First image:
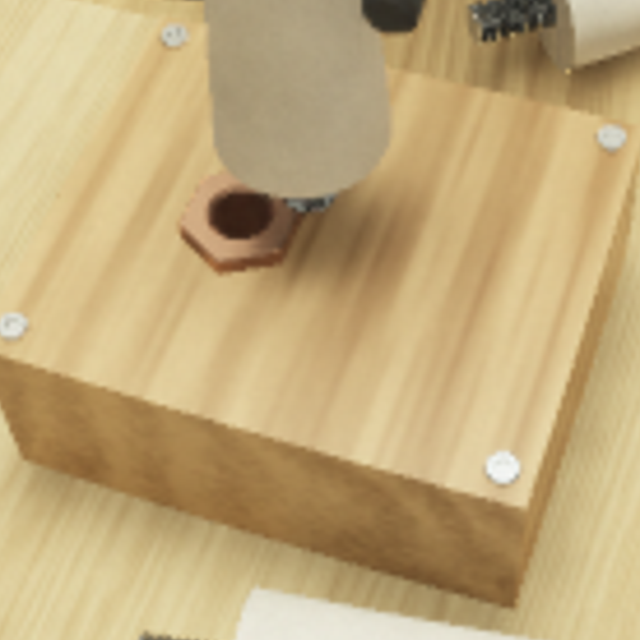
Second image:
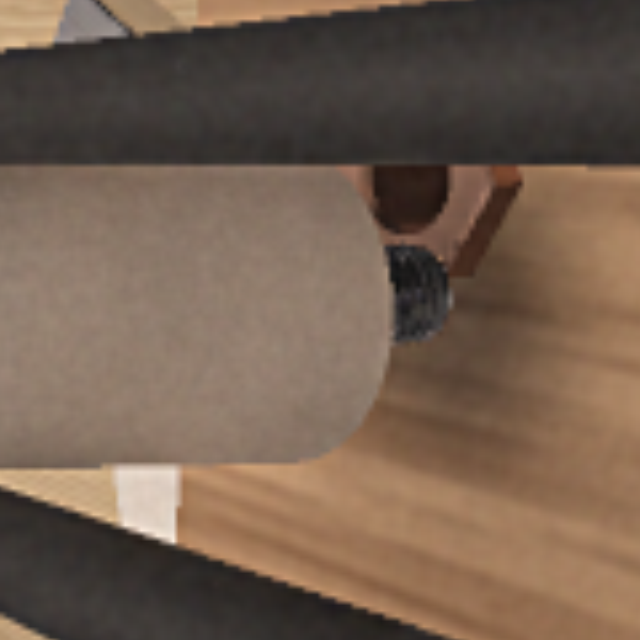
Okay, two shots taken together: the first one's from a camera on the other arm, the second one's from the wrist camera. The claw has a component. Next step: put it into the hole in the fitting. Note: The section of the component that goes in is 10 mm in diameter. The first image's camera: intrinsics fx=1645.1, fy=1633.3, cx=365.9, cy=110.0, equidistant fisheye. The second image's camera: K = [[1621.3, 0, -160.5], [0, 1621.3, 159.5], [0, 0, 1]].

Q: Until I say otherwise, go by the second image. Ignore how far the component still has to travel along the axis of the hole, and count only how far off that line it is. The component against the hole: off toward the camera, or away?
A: toward the camera

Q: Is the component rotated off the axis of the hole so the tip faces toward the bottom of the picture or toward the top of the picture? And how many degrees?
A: 0.0 deg

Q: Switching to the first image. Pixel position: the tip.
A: (309, 193)

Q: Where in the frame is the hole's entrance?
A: (240, 212)

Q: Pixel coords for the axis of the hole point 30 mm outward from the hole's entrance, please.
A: (222, 104)

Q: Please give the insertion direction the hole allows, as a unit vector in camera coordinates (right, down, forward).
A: [0.04, 0.65, 0.76]

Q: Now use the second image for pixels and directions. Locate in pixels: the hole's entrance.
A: (403, 174)

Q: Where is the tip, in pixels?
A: (416, 292)

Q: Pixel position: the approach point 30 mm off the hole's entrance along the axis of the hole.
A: (170, 175)

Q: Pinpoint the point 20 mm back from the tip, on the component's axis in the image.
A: (260, 300)

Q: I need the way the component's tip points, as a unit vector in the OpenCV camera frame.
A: [0.90, 0.00, 0.44]

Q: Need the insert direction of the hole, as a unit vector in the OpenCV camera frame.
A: [0.90, 0.00, 0.44]

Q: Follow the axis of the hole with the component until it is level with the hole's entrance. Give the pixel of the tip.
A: (439, 291)

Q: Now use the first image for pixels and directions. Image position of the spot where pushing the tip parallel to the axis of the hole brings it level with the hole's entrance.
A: (310, 203)
